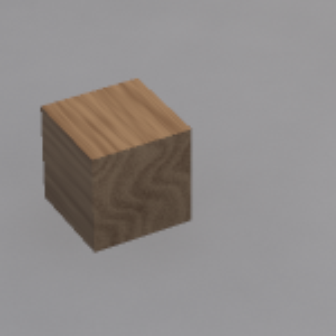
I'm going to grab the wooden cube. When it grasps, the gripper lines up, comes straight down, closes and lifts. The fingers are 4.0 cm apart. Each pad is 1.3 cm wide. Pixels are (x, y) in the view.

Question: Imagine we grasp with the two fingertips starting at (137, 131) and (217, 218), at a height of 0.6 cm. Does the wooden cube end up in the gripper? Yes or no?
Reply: Yes
